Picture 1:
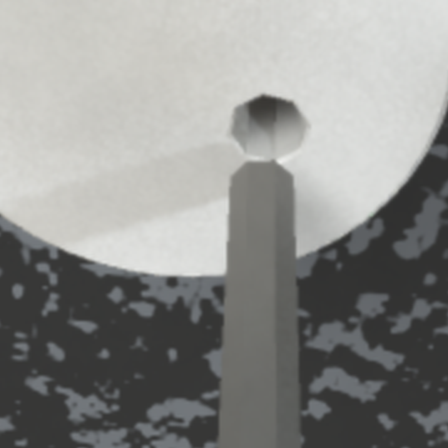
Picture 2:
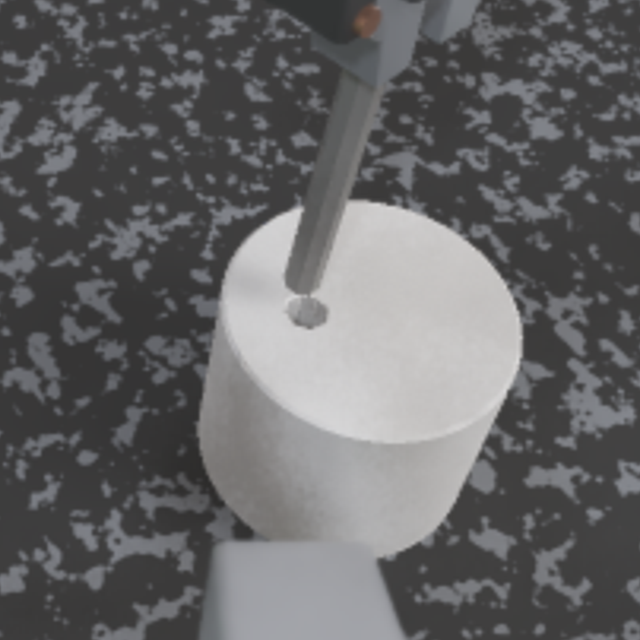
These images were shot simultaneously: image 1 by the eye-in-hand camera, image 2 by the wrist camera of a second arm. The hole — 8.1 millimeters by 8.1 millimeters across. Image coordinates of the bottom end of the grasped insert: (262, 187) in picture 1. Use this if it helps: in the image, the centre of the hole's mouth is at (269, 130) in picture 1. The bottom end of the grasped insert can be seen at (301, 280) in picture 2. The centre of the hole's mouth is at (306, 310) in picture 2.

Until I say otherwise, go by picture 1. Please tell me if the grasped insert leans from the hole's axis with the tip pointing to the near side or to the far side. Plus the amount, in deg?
far side, 3°
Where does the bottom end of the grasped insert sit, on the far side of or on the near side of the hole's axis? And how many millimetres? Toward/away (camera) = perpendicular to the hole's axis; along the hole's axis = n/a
far side, 3.3 mm
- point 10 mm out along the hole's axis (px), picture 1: (267, 183)
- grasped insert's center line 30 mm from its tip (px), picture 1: (260, 366)
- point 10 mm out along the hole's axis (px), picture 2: (314, 280)
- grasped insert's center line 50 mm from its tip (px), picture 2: (352, 115)
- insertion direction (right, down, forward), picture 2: [-0.03, 0.65, 0.76]
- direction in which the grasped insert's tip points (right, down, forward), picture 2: [-0.05, 0.62, 0.78]
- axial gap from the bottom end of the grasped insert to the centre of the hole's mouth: 6.2 mm
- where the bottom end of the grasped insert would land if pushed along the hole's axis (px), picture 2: (297, 299)
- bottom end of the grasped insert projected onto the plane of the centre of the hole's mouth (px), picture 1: (263, 155)
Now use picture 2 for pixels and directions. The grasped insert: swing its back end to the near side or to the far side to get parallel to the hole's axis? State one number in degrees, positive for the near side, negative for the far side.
-2
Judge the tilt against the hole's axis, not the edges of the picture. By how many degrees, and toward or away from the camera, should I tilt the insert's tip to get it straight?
2 degrees, toward the camera.
